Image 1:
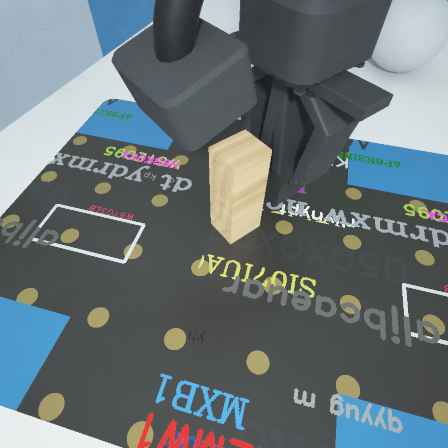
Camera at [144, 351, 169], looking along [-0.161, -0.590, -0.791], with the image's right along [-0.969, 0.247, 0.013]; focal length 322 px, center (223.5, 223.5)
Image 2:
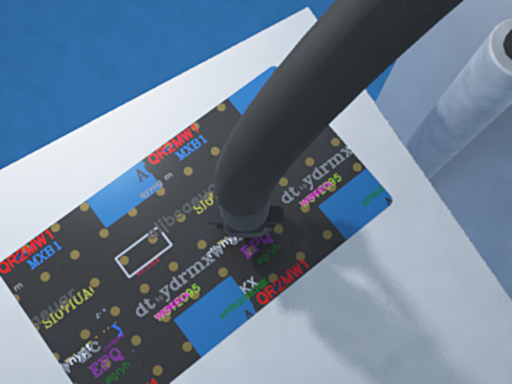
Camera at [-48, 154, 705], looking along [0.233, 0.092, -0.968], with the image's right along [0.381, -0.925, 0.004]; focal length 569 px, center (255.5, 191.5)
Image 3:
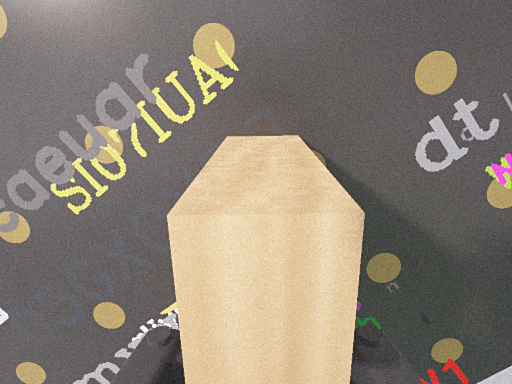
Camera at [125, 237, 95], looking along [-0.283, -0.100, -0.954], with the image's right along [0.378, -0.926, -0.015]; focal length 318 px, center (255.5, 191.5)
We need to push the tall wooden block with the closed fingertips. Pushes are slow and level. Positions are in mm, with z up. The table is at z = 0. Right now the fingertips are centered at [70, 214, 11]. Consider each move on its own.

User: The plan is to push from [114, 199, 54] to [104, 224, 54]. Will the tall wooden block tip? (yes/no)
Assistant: yes

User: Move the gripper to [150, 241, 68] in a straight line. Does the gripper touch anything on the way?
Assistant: Yes

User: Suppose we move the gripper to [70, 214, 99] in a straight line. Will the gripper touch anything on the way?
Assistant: No.

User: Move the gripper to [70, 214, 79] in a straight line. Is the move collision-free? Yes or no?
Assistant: Yes

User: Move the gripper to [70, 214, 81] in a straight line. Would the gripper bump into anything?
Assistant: No
